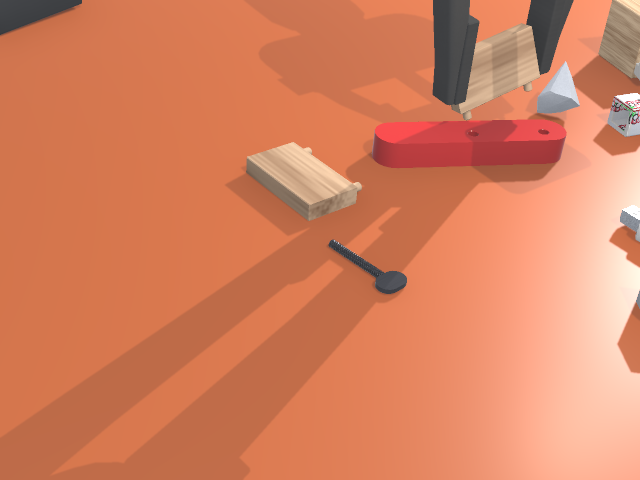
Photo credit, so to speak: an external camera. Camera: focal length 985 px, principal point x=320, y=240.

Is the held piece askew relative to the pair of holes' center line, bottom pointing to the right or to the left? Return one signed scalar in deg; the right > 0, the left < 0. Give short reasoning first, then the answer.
Bottom at x=498, y=104
30 mm back along its center line: x=487, y=50
If it were straight, that would be at x=509, y=50
The difference has a component of 20.9 px to the left
At about 2.02 px/mm, that's 20.9 / 2.02 = 10.3 mm
Its top leans asin(10.3 / 30) = 20° that way, so its bottom points to the right
So: 20

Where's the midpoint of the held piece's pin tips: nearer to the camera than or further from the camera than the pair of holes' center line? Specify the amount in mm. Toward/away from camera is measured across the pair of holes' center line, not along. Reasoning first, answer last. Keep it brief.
Bottom at x=498, y=104, pair of holes at x=508, y=132
Gap along the axis ≈ 5.9 mm
Pushed straight in, it lands at x=496, y=114
Its miss has a component of 15.5 px further from the camera
Scale that way ≈ 0.89 px/mm
Offset = 15.5 / 0.89 = 17.4 mm
So: Further, 17.4 mm

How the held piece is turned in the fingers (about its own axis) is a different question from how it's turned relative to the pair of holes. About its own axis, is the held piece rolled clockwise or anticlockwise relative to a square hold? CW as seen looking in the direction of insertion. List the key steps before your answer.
Across its bottom, its midline runs from x=464, y=120 to x=531, y=88
Square in the fingers, that would run from x=469, y=122 to x=526, y=87
So it's rolled about 11° clockwise
So: Clockwise

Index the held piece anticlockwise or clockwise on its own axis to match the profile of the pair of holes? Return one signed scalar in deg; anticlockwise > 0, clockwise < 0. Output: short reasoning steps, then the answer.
Across its bottom, its midline runs from x=464, y=120 to x=531, y=88
Matched to the pair of holes, that would run from x=460, y=117 to x=536, y=91
So it's rolled about 15° anticlockwise
So: -15

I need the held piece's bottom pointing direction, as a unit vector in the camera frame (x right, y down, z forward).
[0.26, 0.83, 0.50]

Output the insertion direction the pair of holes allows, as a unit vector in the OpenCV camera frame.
[-0.08, 0.82, 0.57]

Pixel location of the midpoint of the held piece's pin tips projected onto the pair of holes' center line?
x=510, y=122

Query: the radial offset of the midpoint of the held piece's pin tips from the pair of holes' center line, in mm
19.1 mm
